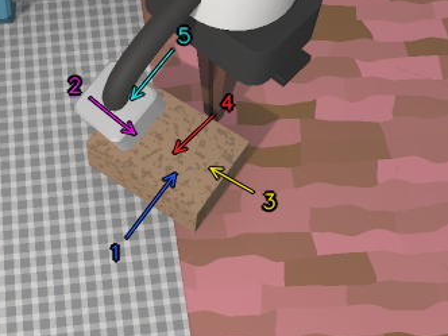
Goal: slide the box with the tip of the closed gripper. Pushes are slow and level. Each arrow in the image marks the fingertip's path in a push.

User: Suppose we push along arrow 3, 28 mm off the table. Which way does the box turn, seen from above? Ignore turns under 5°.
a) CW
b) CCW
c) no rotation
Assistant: c
